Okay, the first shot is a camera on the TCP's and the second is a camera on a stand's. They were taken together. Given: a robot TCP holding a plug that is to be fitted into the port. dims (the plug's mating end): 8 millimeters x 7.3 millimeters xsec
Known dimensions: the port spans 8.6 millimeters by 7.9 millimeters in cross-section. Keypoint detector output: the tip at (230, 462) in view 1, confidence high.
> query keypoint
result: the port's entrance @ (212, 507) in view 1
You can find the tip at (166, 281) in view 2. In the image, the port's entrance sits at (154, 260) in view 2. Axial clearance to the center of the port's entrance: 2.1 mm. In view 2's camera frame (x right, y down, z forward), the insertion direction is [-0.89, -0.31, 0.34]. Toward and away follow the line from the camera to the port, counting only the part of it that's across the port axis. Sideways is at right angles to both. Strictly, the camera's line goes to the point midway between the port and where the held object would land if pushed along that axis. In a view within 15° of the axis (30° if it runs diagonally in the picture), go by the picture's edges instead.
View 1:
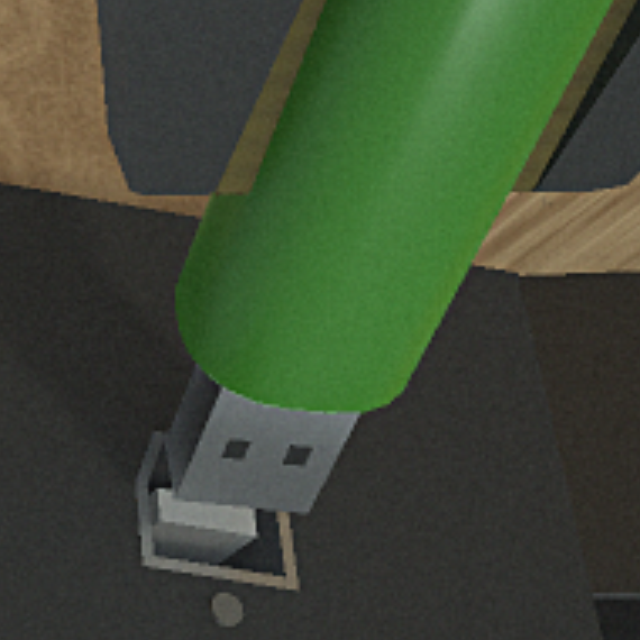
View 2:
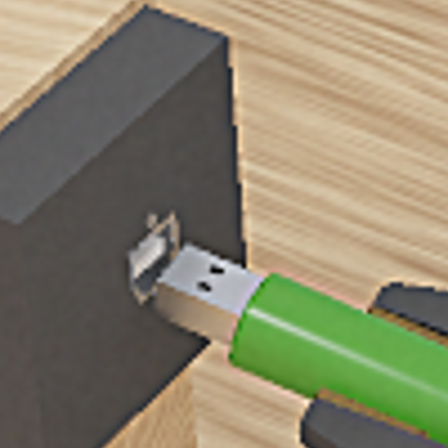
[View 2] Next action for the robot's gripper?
Tilt the plug's back end 2.0° up in the image and 16.4° toward the camera, pivoting on its tip. Twist it 2.2° counterclockwise, as seen from its back end. Move the plug 1.9 mm up in the image and 1.5 mm toward the camera. Then push it straight in.
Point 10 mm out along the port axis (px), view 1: (293, 444)
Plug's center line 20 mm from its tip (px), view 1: (330, 240)
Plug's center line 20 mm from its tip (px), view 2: (306, 342)
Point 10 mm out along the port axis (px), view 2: (218, 285)
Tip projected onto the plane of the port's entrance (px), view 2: (153, 275)
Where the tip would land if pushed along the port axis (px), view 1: (214, 474)

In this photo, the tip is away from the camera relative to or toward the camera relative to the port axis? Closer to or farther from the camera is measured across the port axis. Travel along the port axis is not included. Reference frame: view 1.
Away

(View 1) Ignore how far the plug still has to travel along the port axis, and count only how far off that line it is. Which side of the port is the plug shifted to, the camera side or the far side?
The far side, 1.9 mm.
